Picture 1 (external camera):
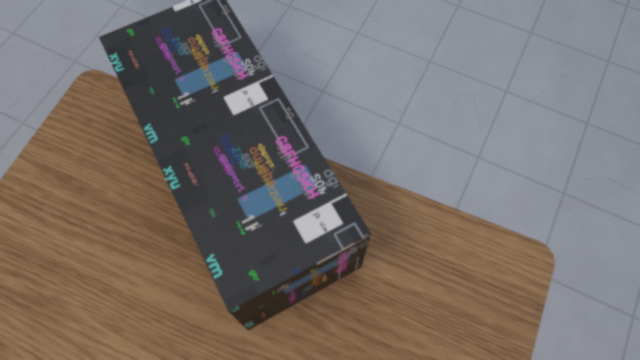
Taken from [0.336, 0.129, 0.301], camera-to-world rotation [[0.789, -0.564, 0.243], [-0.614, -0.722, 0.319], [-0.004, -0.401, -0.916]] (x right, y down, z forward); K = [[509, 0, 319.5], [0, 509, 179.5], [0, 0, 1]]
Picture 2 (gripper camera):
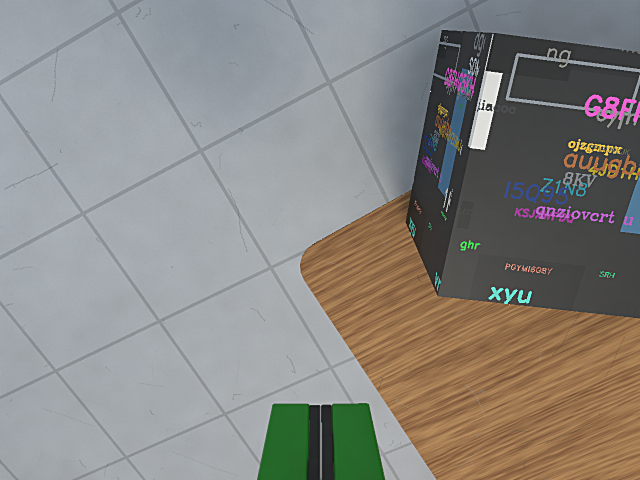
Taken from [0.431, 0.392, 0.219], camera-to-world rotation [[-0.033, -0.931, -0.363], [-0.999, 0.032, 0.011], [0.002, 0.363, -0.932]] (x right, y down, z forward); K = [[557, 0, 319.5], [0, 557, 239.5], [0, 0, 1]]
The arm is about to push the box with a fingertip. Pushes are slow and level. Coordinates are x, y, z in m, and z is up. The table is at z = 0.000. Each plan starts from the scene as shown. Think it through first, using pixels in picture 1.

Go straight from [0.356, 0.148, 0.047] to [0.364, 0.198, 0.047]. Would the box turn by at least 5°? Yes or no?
Center of mass: [233, 154]
Path: [332, 340] to [283, 250]
Looking along the push, its line passes 0.001 m left of the center of mass.
That leaves almost no lever to turn it.
Answer: No

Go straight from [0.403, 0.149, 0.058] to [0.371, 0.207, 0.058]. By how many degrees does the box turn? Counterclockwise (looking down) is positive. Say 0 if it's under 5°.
Center of mass: [233, 154]
Path: [407, 273] to [281, 221]
Looking along the push, its line passes 0.033 m left of the center of mass.
Pushing on the left turns it clockwise.
Answer: -8

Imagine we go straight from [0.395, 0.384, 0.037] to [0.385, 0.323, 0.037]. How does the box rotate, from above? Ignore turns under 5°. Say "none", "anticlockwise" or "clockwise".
Center of mass: [233, 154]
Path: [155, 11] to [193, 80]
The line of the push goes through the center of mass.
That leaves almost no lever to turn it.
Answer: none
